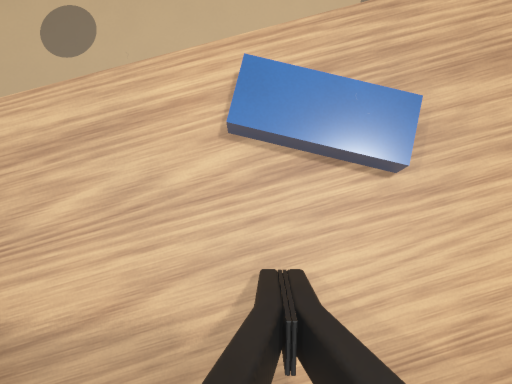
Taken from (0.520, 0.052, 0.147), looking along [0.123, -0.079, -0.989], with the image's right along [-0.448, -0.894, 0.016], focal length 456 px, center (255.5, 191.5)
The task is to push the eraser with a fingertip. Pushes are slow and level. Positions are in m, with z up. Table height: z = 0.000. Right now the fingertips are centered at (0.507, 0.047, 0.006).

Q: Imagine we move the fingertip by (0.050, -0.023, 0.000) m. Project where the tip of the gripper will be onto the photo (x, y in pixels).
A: (273, 114)

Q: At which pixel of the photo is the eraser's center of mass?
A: (322, 114)

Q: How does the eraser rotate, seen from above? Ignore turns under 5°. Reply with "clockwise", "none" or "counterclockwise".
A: clockwise
